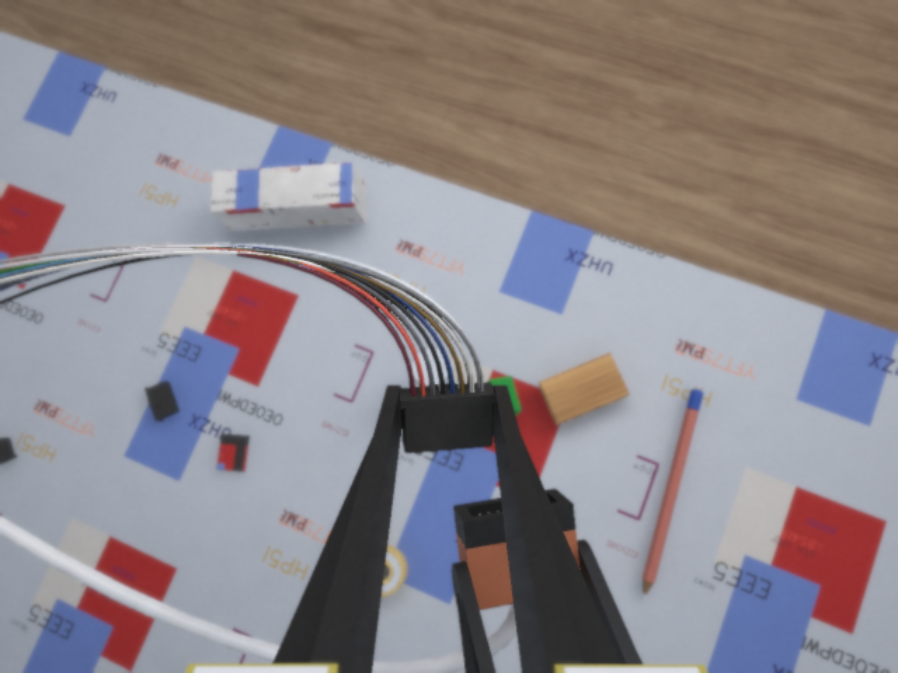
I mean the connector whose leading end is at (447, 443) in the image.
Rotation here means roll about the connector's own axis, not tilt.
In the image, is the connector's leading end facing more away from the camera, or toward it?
away
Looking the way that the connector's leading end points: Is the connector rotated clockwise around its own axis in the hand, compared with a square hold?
no
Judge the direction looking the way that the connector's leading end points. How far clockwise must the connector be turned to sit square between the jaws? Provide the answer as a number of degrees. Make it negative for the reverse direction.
9
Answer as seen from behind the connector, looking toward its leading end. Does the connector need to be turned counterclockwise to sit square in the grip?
no
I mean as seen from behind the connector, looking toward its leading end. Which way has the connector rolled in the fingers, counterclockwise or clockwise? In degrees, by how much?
9° counterclockwise
